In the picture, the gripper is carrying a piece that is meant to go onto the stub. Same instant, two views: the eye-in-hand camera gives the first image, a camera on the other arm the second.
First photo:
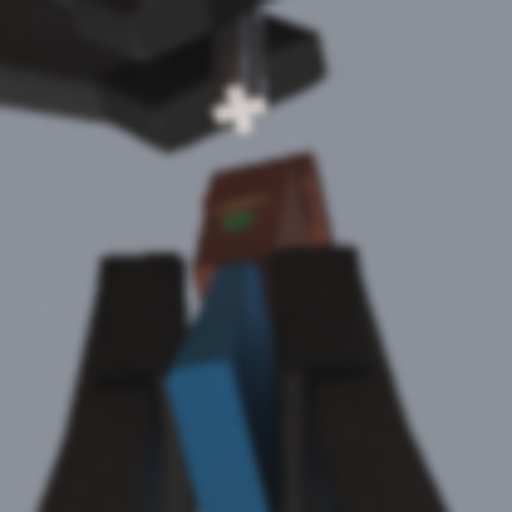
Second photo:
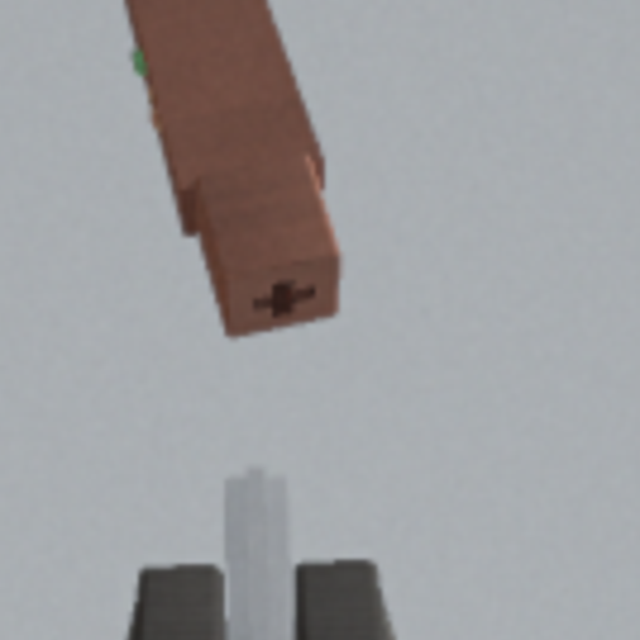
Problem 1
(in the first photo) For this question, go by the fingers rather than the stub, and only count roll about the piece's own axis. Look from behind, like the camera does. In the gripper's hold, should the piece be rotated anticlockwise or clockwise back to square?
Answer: It should be rotated clockwise by 11 degrees.

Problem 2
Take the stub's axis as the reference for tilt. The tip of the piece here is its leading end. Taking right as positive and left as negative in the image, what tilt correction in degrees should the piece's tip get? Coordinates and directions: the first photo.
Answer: -4°

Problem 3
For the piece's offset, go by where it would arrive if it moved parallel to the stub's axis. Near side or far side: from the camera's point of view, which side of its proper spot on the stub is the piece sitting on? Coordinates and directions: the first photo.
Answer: Far side

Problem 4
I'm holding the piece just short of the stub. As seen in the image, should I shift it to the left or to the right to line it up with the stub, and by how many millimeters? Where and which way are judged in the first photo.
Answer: To the left, 3.3 mm

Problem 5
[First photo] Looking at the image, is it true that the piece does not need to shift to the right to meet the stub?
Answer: Yes

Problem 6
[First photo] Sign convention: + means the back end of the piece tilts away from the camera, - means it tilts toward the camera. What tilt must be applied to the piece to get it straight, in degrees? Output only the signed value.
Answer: +12

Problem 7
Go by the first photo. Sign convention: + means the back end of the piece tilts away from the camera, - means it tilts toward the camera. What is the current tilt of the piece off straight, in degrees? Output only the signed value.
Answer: -12
